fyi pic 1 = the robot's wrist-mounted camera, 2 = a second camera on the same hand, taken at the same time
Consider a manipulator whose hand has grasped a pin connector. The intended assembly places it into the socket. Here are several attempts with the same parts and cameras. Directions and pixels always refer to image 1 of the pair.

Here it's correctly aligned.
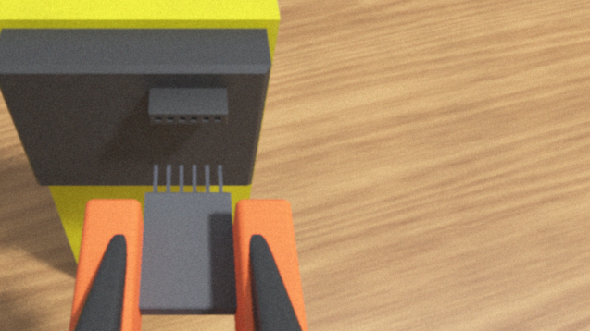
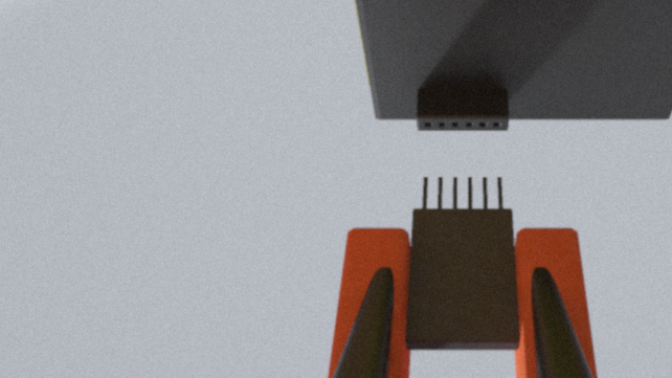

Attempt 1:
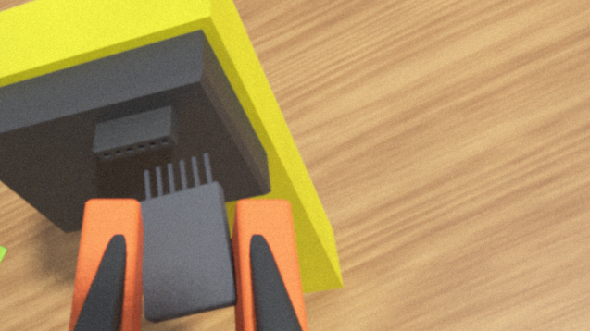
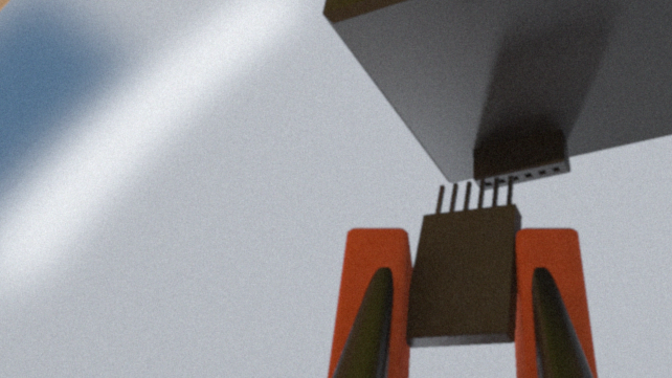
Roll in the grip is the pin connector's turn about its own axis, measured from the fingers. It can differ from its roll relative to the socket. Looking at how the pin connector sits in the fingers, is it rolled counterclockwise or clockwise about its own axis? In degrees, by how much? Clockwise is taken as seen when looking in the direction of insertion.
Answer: counterclockwise, 20.4°
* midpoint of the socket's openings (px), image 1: x=134, y=148
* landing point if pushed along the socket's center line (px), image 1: x=176, y=153
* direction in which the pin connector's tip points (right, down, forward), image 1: [-0.12, -0.80, 0.59]

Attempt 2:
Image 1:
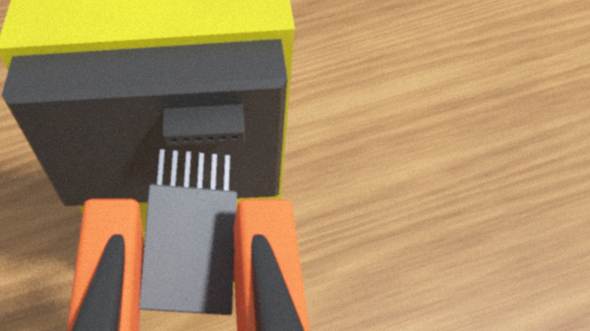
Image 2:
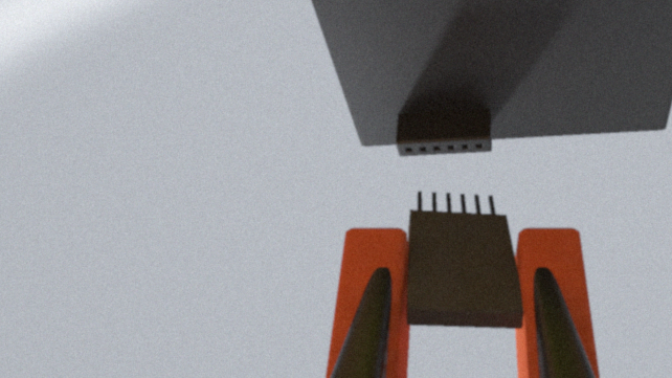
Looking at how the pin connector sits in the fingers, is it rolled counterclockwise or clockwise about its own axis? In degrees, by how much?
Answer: clockwise, 6.7°
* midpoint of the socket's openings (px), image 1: x=204, y=139
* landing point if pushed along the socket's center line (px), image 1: x=194, y=125
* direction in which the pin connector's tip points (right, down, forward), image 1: [0.06, -0.94, 0.34]

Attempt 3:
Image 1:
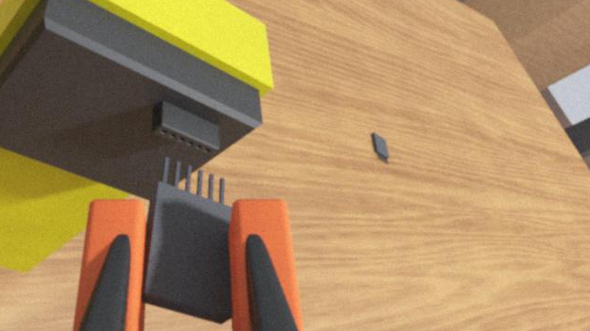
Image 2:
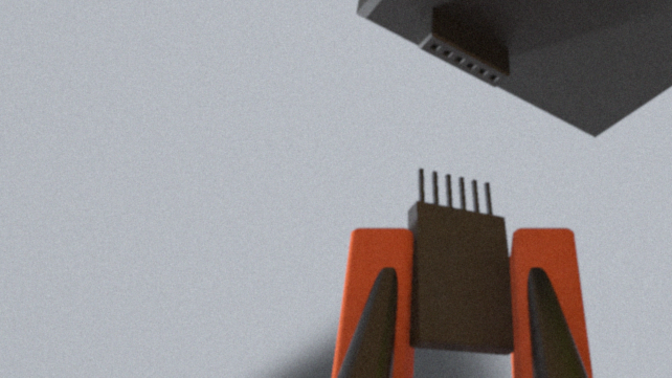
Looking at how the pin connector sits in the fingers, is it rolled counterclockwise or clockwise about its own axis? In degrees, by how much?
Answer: clockwise, 27.9°
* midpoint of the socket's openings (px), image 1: x=186, y=141
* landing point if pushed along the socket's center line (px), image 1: x=194, y=109
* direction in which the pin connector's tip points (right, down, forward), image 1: [0.07, -0.71, 0.70]

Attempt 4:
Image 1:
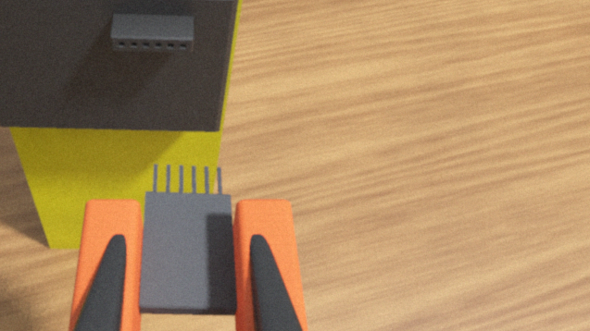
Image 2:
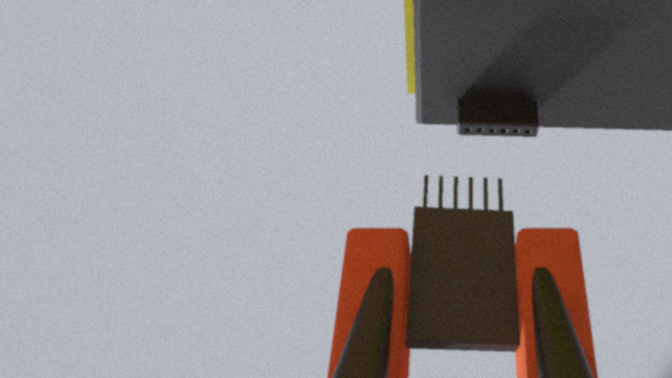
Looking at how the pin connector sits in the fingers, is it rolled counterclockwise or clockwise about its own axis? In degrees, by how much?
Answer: clockwise, 4.5°
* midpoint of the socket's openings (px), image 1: x=152, y=45
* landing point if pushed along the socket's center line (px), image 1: x=187, y=88
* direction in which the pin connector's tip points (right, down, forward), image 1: [0.00, -0.74, 0.67]

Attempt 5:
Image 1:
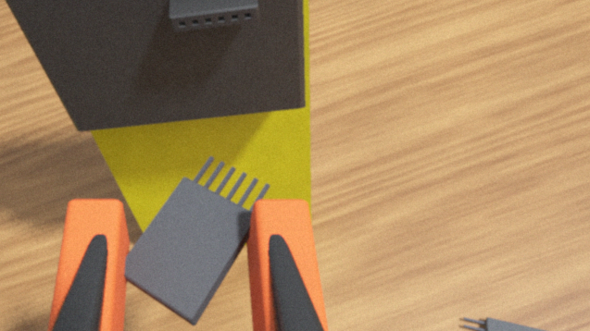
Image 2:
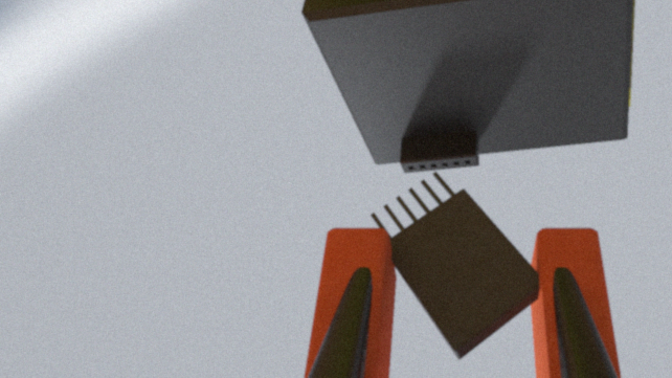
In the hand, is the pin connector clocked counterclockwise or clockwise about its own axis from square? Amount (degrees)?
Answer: counterclockwise, 11.9°
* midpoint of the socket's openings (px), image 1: x=214, y=20
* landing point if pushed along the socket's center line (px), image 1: x=233, y=91
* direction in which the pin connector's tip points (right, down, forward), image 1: [0.56, -0.70, 0.45]
